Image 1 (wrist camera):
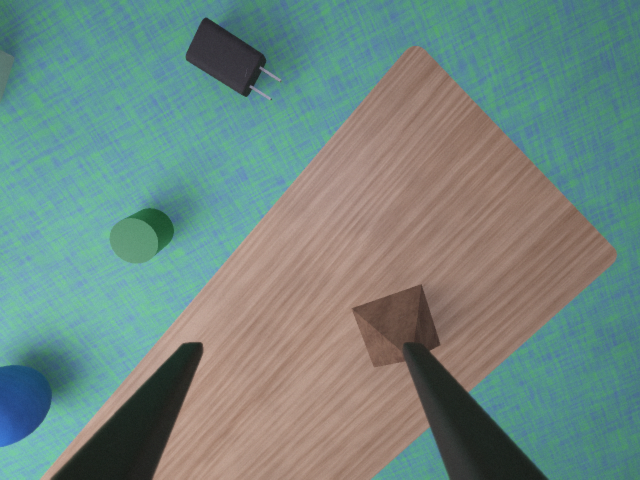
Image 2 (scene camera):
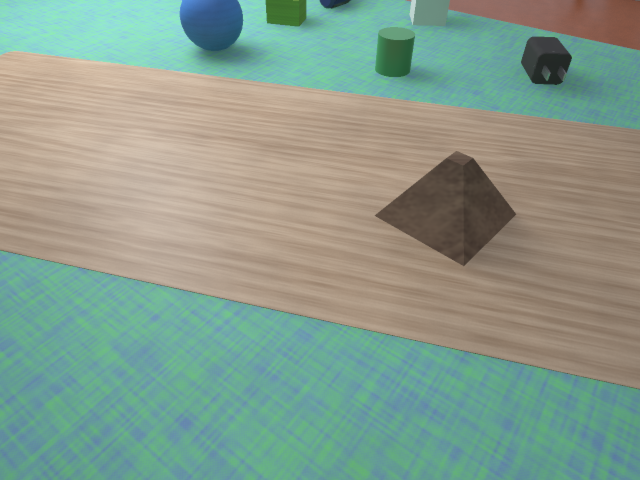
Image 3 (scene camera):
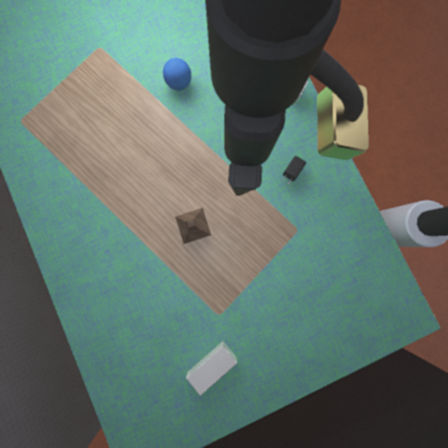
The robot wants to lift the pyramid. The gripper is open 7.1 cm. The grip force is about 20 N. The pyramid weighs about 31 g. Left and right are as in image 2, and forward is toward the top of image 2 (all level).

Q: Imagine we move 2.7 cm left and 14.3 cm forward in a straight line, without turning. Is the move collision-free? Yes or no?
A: Yes
